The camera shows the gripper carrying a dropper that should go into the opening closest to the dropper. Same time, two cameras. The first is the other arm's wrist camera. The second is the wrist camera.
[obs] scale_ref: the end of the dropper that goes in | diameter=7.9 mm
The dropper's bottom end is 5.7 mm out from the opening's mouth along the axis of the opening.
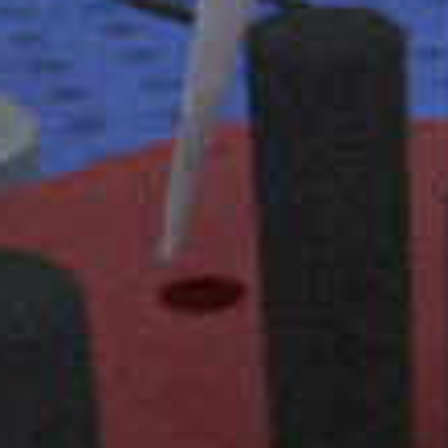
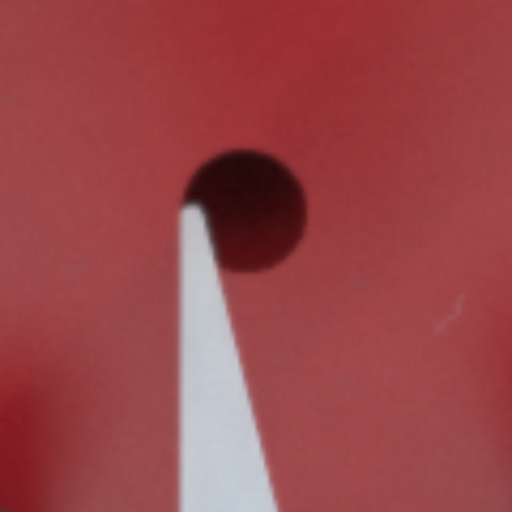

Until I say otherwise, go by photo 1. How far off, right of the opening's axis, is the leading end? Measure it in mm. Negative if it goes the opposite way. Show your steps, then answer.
Leading end at (167, 256), opening at (202, 294)
Gap along the axis ≈ 5.7 mm
Pushed straight in, it lands at (171, 305)
Its miss has a component of 31.5 px left
Scale that way ≈ 9.86 px/mm
Offset = 31.5 / 9.86 = 3.2 mm
So: -3.2

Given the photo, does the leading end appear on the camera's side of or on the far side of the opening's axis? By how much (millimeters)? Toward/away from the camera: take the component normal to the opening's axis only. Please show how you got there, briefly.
Photo 1: leading end at (167, 256), opening at (202, 294)
Photo 2: leading end at (191, 215), opening at (244, 212)
Let g be the gap along the axis, d the offset away from photo 1's camera, and s the offset to the right in photo 1
s ≈ -3.2 mm
In photo 1 it looks 4.1 mm out along the axis: 0.91 g + 0.42 d = 4.1
In photo 2 it looks -3.8 mm across the axis (right is positive): 0.79 d + 0.61 s = -3.8
Solving: g = 5.6 mm, d = -2.3 mm
So: 2.3 mm to the camera's side

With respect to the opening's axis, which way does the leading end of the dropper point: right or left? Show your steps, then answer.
Leading end at (167, 256)
20 mm back along its center line: (207, 79)
If it were straight, that would be at (151, 69)
The difference has a component of 55.0 px right
At about 10.55 px/mm, that's 55.0 / 10.55 = 5.2 mm
Its back end leans asin(5.2 / 20) = 15° that way, so its leading end points left
So: Left

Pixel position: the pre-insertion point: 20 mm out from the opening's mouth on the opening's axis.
(188, 115)

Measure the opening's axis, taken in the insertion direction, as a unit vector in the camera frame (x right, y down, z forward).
[-0.05, 0.89, 0.46]

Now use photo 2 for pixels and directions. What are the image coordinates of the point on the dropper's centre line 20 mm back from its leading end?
(211, 373)

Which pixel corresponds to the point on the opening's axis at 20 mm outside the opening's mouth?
(240, 295)

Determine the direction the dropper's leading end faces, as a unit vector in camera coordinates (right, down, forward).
[-0.11, -0.68, 0.73]

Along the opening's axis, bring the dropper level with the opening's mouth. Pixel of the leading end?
(194, 194)

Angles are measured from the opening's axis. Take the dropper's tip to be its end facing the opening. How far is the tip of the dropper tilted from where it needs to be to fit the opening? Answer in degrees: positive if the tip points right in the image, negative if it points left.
-7°

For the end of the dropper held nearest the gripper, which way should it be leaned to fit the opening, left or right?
left
